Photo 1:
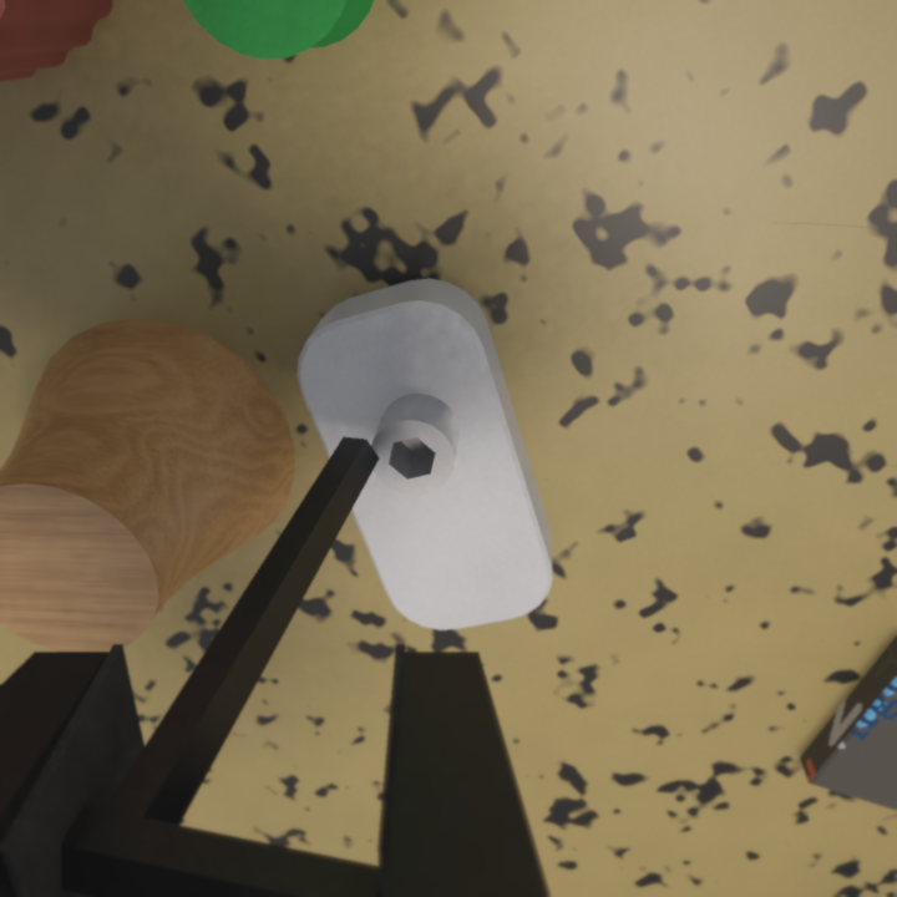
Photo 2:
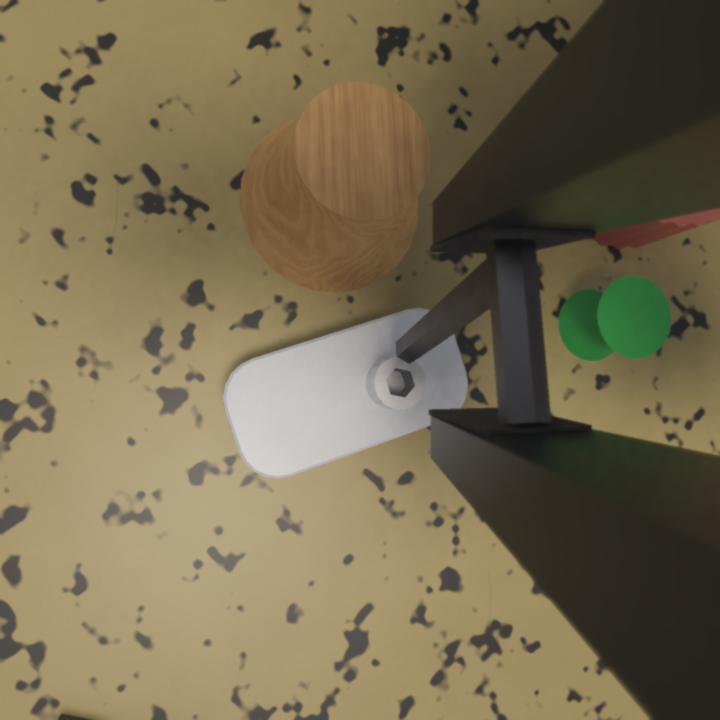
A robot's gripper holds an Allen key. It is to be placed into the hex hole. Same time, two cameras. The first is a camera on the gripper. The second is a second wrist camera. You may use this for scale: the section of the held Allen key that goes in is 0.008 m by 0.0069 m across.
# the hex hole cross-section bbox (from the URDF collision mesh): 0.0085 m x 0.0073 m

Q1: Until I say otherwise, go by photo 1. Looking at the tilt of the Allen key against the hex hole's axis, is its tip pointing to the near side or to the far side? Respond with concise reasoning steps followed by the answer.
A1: If it were straight, the Allen key would be seen about 31° from end-on
It's seen about 37° from end-on
Its back end leans 37 - 31 = 6° to the far side, so its tip points to the near side
So: Near side
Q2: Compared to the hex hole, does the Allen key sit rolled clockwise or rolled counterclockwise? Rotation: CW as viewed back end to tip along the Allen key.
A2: Clockwise
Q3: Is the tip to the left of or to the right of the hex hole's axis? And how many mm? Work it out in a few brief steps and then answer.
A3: Tip at [357, 454], hex hole at [412, 458]
Gap along the axis ≈ 2.4 mm
Pushed straight in, it lands at [360, 447]
Its miss has a component of 52.7 px left
Scale that way ≈ 5.97 px/mm
Offset = 52.7 / 5.97 = 8.8 mm
So: Left, 8.8 mm
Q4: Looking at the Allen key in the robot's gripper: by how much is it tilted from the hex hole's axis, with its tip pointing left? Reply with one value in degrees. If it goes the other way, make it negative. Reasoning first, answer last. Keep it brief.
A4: Tip at [357, 454]
50 mm back along its center line: [224, 678]
If it were straight, that would be at [271, 667]
The difference has a component of 43.1 px left
At about 8.88 px/mm, that's 43.1 / 8.88 = 4.9 mm
Its back end leans asin(4.9 / 50) = 6° that way, so its tip points right
So: -6
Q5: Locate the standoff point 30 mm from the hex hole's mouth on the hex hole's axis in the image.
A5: [382, 564]
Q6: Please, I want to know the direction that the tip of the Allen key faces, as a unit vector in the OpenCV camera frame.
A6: [0.21, -0.51, 0.83]
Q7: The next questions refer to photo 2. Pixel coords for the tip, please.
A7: [408, 349]
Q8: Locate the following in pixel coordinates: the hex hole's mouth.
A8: [400, 382]
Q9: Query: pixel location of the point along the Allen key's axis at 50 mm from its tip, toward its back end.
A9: [468, 301]
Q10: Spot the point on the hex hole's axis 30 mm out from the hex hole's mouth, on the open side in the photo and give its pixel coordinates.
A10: [437, 380]
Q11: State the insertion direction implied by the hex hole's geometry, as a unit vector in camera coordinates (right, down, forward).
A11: [-0.22, 0.05, 0.98]
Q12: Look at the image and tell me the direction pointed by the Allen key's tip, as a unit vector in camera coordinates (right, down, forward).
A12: [-0.16, 0.17, 0.97]
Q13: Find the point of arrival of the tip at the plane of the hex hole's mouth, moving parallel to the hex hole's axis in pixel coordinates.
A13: [405, 350]
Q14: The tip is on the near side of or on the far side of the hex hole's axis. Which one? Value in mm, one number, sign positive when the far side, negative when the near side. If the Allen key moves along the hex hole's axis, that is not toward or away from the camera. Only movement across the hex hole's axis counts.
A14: 2.8
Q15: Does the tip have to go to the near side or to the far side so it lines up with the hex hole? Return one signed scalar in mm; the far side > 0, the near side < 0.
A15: -2.8
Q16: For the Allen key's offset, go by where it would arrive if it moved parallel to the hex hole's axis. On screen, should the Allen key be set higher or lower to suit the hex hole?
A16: lower
